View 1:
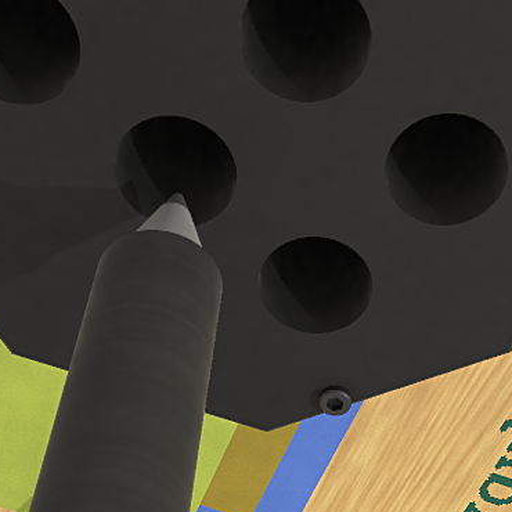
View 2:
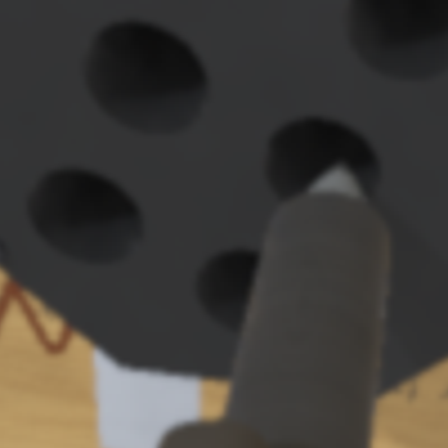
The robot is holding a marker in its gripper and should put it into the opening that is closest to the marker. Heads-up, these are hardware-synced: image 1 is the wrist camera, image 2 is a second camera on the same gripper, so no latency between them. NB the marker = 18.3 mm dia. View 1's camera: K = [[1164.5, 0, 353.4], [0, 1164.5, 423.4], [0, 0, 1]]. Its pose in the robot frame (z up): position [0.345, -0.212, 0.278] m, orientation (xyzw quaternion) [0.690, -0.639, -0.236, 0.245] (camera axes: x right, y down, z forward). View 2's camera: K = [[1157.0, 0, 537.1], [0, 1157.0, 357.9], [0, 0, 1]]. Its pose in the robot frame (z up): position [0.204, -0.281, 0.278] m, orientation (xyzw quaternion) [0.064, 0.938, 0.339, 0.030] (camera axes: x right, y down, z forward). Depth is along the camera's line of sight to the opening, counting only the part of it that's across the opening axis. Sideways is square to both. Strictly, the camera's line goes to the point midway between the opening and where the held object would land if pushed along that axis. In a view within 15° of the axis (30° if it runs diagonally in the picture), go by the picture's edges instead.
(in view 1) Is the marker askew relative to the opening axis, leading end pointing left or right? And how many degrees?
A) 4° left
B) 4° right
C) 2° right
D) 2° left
D
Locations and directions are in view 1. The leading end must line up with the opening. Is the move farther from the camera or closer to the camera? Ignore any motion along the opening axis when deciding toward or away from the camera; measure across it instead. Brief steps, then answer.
View 1: leading end at (177, 198), opening at (175, 173)
View 2: leading end at (342, 168), opening at (322, 169)
Let g be the gap along the axis, d the offset away from view 1's camera, and s the offset to the right in view 1
s ≈ 1.4 mm
In view 1 it looks 3.7 mm out along the axis: 0.49 g + 0.87 d - 0.01 s = 3.7
In view 2 it looks -1.2 mm out along the axis: 0.54 g - 0.21 d - 0.82 s = -1.2
Solving: g = 1.3 mm, d = 3.5 mm
Answer: closer
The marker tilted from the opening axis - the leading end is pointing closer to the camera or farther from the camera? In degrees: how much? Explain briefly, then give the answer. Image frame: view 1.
If it were straight, the marker would be seen about 30° from end-on
It's seen about 33° from end-on
Its back end leans 33 - 30 = 3° farther from the camera, so its leading end points closer to the camera
Answer: 3° closer
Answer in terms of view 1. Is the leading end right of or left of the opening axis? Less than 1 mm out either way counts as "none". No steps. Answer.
right
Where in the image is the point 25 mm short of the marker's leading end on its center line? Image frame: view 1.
(157, 292)
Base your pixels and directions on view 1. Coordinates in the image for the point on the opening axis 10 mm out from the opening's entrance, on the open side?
(166, 204)
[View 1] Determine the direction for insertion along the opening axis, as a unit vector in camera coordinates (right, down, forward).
[0.01, -0.64, 0.77]
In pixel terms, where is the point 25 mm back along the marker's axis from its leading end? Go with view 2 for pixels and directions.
(328, 252)
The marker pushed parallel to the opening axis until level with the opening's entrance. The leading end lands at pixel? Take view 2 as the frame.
(343, 165)
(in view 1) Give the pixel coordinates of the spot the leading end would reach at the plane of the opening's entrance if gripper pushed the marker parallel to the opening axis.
(178, 194)
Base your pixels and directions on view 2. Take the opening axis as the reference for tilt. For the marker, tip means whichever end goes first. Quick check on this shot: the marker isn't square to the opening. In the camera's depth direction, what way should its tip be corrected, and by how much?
Toward the camera, 2°
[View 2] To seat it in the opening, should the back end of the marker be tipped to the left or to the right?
left
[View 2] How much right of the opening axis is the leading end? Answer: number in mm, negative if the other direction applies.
3.1
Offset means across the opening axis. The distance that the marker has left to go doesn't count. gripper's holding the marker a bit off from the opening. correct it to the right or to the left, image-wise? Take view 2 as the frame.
to the left
